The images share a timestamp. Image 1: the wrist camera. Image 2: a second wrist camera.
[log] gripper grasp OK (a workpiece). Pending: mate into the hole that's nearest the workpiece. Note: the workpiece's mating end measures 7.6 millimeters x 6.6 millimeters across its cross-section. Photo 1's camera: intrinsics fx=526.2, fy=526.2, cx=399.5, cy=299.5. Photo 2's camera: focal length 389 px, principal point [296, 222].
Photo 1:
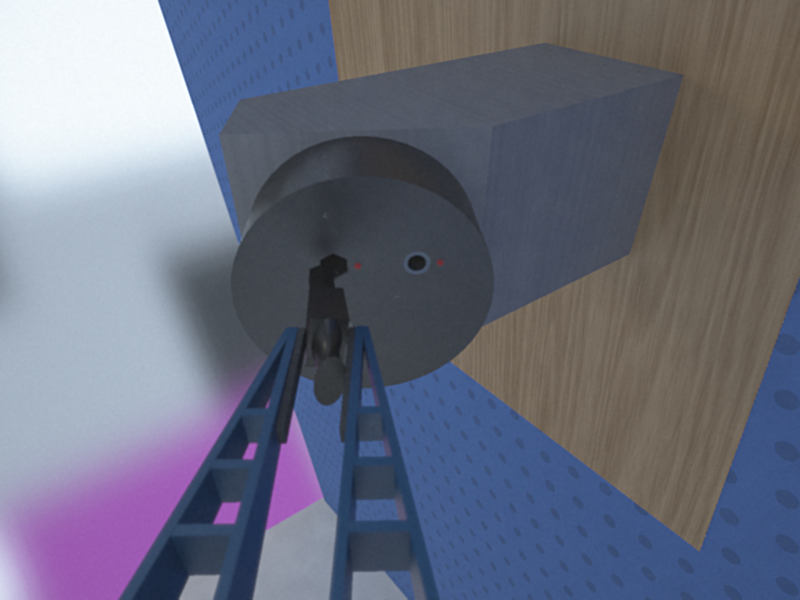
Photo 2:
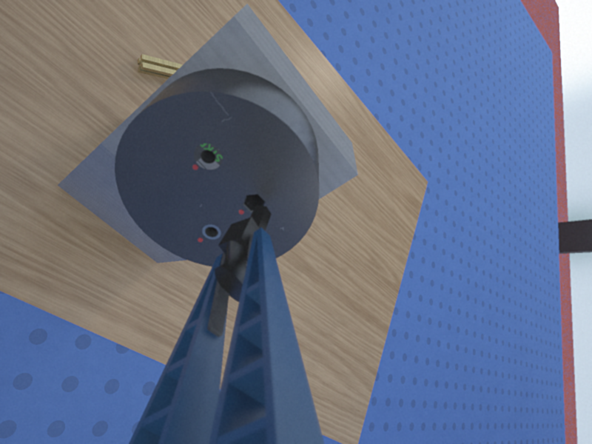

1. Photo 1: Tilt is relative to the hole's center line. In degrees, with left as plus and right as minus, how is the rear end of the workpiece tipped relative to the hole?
-6°
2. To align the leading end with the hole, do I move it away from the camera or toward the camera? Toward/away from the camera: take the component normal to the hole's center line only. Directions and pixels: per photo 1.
away
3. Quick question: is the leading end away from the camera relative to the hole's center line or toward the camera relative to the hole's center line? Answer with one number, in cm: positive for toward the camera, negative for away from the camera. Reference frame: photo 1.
0.17
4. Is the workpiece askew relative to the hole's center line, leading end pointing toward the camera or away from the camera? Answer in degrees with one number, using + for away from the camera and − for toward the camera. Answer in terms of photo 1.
-3
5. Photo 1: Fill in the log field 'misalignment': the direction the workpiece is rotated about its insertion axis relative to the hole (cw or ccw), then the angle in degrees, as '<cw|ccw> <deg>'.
cw 10
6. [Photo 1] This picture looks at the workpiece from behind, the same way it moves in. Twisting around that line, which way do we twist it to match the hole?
Counterclockwise.
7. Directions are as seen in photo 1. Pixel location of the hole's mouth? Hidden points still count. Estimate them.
[334, 266]
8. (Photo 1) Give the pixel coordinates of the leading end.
[320, 274]
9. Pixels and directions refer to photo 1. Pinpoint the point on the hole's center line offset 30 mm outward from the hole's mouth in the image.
[329, 333]
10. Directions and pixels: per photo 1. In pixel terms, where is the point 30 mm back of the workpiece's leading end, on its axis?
[327, 350]
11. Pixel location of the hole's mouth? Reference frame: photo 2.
[254, 203]
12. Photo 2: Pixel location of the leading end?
[262, 212]
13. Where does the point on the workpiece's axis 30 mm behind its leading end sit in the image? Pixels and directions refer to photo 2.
[241, 264]
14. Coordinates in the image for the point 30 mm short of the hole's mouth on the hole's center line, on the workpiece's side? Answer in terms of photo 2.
[243, 251]
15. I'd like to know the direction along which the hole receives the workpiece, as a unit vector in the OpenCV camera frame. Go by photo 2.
[0.04, -0.58, 0.81]
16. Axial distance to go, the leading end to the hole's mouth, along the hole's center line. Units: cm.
0.69 cm
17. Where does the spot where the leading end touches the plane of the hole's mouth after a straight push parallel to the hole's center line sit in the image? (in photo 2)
[264, 202]
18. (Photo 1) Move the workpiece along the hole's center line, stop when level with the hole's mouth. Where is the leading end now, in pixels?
[322, 260]
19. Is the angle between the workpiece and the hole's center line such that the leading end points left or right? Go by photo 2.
right
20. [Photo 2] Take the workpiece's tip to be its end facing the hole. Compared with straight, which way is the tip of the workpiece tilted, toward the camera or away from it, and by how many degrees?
Toward the camera, 2°
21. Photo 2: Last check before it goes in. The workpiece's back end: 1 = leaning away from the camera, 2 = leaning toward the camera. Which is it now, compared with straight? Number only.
1
